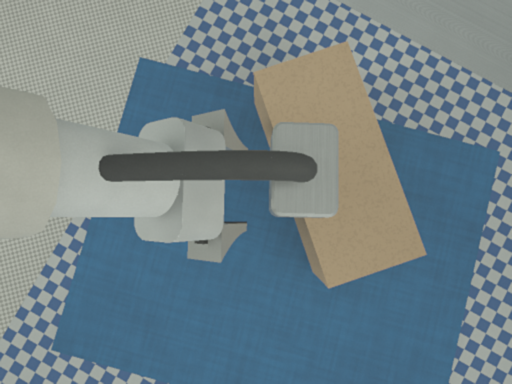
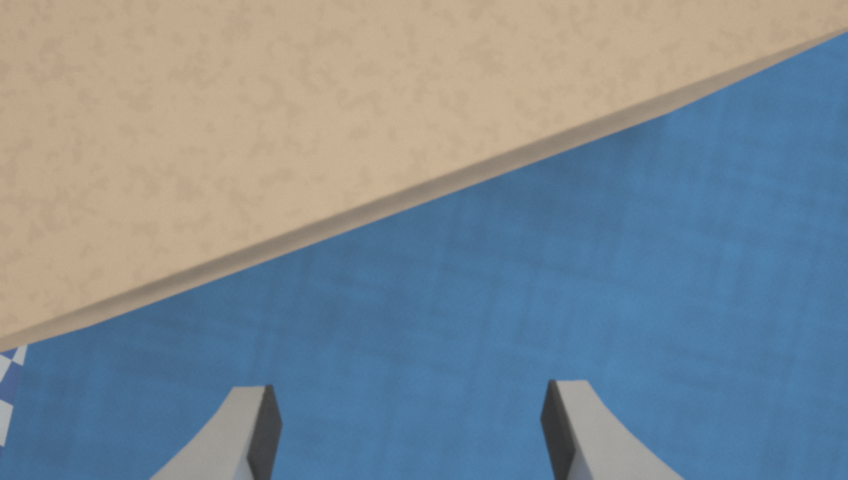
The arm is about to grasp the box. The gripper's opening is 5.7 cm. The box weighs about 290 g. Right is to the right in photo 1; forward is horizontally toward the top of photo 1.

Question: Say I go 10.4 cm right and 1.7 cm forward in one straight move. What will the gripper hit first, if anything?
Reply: The box
